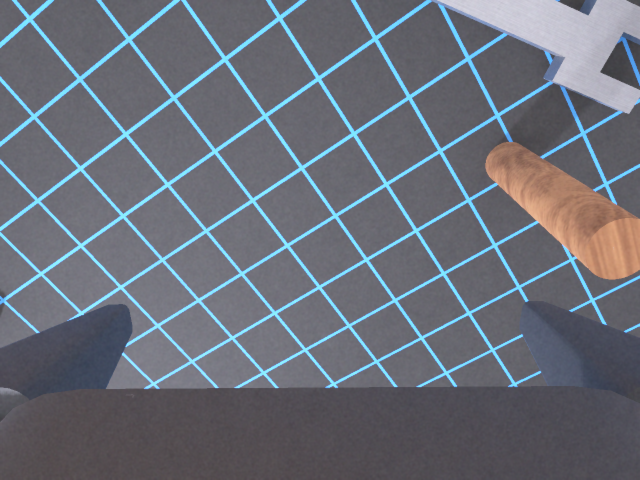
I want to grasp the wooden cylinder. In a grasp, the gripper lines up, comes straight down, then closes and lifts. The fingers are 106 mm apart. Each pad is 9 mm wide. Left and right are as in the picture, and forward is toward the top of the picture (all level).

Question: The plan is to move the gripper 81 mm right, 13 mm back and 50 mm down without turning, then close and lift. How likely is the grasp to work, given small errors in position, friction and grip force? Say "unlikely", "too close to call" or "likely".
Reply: unlikely

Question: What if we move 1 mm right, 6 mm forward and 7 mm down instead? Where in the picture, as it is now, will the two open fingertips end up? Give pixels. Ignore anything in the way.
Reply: (139, 286) and (517, 282)

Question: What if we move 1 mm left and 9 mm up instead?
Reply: (116, 336) and (531, 333)
